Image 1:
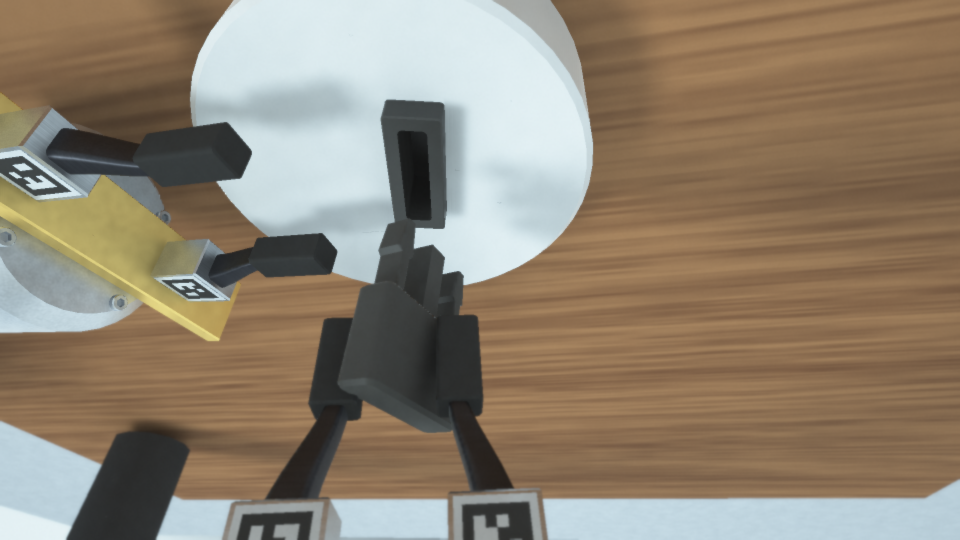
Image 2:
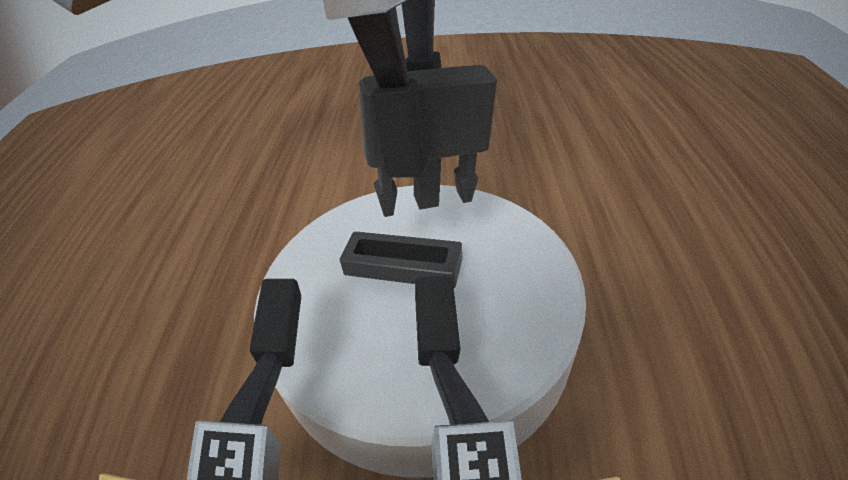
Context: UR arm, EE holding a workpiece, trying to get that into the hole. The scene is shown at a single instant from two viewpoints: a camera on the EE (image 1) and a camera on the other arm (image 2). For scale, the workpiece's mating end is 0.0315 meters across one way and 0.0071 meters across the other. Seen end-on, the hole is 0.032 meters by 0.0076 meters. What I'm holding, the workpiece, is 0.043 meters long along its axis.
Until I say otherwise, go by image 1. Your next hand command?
Tilt the workpiece's tail end 6° toward the viewer, pivoting on its leading end. Turn it 28° clockwise, as seen from its tail end. Move the workpiece 6.2 mm to the left and 8.3 mm toward the viewer. Then slide it straight in.
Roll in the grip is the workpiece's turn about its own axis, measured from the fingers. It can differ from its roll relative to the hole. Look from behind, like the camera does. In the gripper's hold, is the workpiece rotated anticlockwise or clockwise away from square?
It's rotated anticlockwise by 29 degrees.
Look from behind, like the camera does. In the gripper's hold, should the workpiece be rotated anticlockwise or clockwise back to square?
It should be rotated clockwise by 29 degrees.
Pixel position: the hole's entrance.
[415, 179]
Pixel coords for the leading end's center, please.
[428, 252]
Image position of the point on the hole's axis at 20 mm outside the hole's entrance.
[406, 233]
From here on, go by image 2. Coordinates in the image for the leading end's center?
[426, 201]
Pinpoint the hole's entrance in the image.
[400, 250]
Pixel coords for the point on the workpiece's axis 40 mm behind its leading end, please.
[428, 87]
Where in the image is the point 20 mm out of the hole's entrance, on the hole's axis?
[392, 204]
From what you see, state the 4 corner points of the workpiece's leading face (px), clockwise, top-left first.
[379, 202], [465, 187], [472, 201], [384, 217]
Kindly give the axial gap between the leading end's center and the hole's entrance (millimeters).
18.0 mm
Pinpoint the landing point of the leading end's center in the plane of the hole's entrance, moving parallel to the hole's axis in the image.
[430, 243]
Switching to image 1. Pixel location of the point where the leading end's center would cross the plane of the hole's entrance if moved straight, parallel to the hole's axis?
[434, 204]
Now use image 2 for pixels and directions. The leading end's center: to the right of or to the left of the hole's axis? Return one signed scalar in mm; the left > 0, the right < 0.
-10.3
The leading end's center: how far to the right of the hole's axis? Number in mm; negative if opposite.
10.3
